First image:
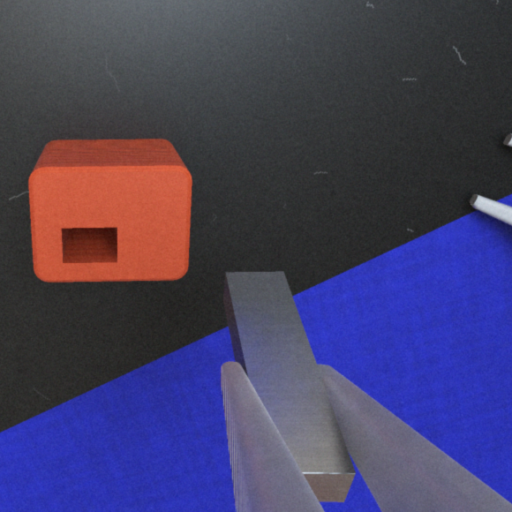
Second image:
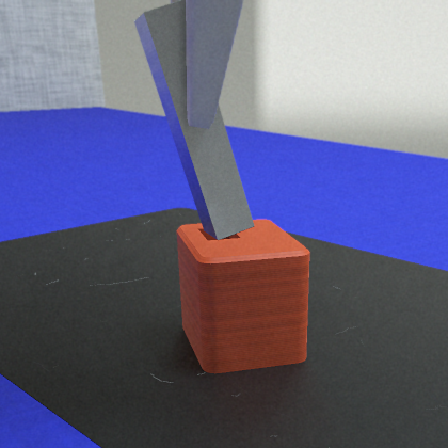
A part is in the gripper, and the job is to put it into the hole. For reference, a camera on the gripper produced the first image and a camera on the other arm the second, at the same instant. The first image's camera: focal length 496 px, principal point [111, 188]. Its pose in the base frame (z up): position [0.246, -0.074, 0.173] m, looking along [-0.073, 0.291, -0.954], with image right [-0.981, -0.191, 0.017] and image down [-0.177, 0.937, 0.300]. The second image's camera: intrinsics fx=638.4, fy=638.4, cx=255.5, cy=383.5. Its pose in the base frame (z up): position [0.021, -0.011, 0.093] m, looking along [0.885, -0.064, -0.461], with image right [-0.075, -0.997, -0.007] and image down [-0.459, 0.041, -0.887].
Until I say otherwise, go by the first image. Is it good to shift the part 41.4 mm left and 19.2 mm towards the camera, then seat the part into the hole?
Not yet. Tilt the part's tail end 8° right and 14° towards the camera, pivoting on its tip. Twist it 3° clockwise, as seen from its tail end. Then make that move, and slide it straight in.
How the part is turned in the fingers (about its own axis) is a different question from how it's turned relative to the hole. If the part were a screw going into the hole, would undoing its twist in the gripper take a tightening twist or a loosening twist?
It would take a tightening twist of 2 degrees.
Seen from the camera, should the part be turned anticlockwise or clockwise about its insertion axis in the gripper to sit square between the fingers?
Clockwise
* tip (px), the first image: [252, 285]
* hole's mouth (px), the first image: [89, 245]
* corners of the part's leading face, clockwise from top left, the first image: [225, 271], [283, 271], [278, 298], [223, 299]
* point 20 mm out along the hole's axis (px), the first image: [87, 277]
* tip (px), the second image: [228, 229]
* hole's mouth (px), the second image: [218, 233]
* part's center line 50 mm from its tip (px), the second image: [164, 25]
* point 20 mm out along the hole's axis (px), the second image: [216, 172]
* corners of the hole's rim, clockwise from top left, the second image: [198, 228], [229, 226], [240, 237], [207, 240]
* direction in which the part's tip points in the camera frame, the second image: [0.28, 0.85, 0.45]
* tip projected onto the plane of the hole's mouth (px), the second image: [229, 274]
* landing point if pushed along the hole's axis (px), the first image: [240, 265]
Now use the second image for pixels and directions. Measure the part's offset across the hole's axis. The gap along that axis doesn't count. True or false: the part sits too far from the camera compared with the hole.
False
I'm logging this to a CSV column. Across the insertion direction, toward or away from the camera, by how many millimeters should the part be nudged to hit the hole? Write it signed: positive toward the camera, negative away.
-45.6
